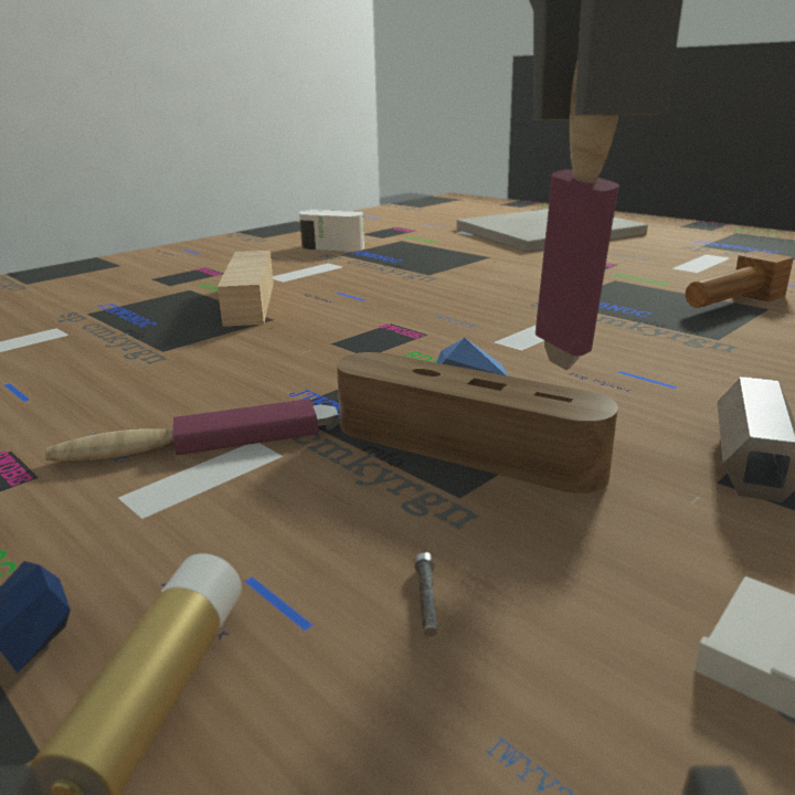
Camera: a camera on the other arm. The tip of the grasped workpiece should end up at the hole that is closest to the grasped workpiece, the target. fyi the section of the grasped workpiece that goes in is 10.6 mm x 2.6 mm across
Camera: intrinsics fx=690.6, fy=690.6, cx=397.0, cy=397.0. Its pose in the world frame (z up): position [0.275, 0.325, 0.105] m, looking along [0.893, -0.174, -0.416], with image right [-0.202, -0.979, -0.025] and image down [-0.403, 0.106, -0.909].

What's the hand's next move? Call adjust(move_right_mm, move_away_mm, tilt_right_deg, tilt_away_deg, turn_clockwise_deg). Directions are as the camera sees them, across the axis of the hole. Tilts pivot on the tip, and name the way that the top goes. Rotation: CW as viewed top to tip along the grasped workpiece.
adjust(-1.1, -3.9, -3, 11, -23)

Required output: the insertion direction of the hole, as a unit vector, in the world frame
[0.00, 0.00, -1.00]

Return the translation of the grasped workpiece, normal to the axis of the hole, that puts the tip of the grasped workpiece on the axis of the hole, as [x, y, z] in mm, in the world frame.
[-3.0, 2.7, 0.0]

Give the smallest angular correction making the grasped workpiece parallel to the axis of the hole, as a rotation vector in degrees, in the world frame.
[2, 11, 0]

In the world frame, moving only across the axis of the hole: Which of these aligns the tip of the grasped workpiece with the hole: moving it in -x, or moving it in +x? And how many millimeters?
-x, 3.0 mm

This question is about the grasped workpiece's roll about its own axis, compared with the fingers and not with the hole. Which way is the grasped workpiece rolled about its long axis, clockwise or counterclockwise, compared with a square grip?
Counterclockwise
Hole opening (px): (553, 397)
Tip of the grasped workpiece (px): (559, 364)
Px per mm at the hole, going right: 3.6
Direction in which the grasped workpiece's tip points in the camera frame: [0.02, 0.81, 0.59]
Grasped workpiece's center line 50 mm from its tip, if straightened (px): (574, 182)
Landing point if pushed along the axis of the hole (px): (557, 391)
